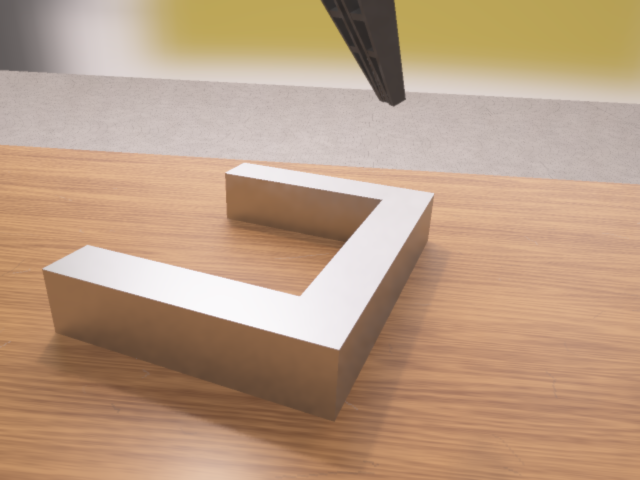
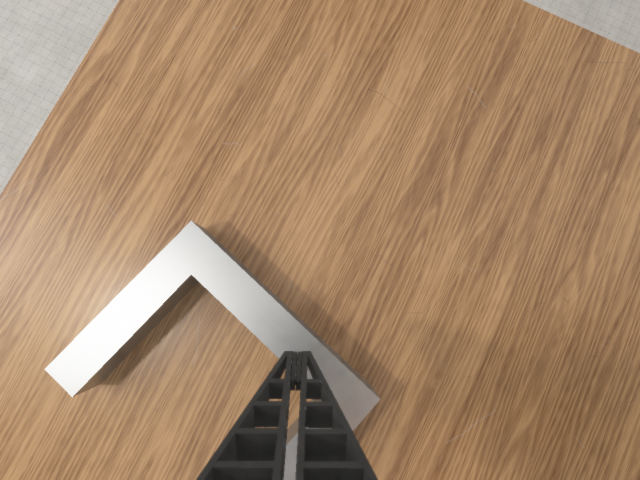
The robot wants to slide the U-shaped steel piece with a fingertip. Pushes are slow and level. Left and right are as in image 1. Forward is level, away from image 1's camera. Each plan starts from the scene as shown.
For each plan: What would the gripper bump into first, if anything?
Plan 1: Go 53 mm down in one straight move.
Nothing
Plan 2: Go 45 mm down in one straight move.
Nothing
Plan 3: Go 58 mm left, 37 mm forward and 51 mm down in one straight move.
Nothing
